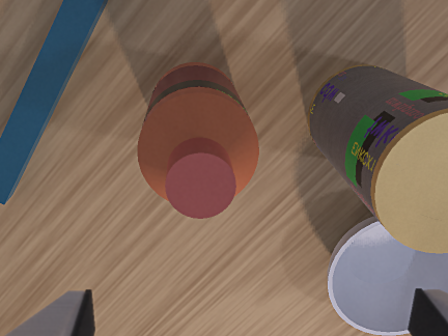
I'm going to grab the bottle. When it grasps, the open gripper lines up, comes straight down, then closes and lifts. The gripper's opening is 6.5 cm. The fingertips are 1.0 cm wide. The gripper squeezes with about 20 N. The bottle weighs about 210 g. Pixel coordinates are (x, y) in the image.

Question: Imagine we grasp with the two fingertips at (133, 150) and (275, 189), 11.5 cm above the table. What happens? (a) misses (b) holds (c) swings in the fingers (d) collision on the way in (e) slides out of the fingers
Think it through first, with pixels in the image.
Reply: Way in: clear.
The fingers overlap it by 2.3 cm from their tips.
Width at the pads: 2.8 cm
Once gripped, the pads press on it about 20° from head-on.
Weight: about 210 g
Center of mass: (196, 130), 0.1 cm horizontally from the middle of where it's gripped
The pads can hold that.
Answer: b
